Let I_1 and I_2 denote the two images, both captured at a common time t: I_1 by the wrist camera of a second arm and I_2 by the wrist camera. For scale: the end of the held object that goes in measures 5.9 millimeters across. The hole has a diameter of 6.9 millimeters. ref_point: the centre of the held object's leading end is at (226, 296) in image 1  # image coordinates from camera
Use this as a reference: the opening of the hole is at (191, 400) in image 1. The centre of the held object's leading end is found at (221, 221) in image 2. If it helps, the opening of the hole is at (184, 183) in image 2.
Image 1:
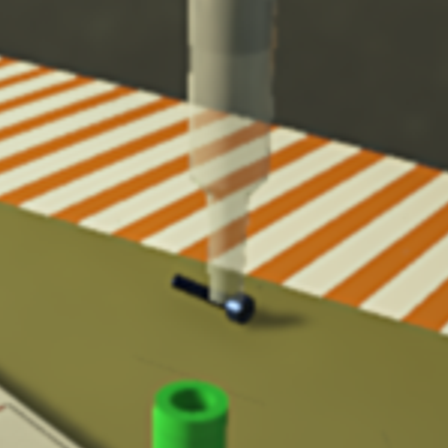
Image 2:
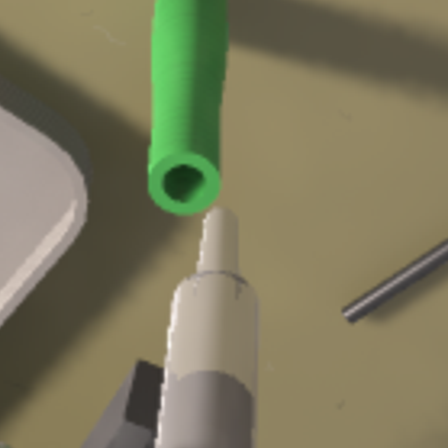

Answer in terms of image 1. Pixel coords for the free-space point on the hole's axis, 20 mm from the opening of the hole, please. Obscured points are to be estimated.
(197, 281)

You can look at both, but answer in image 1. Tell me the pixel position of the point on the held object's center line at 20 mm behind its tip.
(229, 170)

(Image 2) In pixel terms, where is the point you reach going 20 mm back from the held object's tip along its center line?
(216, 307)

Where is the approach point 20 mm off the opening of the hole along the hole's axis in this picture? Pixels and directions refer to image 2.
(180, 258)

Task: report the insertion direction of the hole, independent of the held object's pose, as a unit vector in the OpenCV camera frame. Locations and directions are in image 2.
[0.00, -0.54, 0.84]

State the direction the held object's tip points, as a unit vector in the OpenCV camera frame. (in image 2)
[0.04, -0.55, 0.84]

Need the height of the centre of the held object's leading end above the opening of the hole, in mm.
15.2 mm

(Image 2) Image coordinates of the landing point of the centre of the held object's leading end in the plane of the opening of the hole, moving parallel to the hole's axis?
(221, 166)

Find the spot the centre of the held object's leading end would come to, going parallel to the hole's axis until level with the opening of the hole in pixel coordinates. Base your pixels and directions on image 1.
(221, 384)

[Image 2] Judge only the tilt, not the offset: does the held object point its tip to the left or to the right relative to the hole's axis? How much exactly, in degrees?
Right, 2°

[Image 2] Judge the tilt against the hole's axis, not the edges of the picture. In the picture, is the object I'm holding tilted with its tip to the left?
No

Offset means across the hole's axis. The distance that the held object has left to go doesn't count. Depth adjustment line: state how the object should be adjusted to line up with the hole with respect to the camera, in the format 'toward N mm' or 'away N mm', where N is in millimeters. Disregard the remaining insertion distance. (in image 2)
away 3.3 mm

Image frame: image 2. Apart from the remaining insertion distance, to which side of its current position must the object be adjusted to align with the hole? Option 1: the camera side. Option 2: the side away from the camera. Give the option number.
2

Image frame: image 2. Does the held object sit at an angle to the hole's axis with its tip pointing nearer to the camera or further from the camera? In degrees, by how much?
0°

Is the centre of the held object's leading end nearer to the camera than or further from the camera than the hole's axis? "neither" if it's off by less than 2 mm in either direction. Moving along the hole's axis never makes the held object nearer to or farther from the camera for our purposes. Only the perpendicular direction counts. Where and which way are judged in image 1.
Further

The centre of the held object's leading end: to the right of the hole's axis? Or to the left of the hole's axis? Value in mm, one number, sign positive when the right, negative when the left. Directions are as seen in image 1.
4.3

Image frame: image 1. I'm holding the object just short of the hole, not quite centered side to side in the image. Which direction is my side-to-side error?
Rightward.
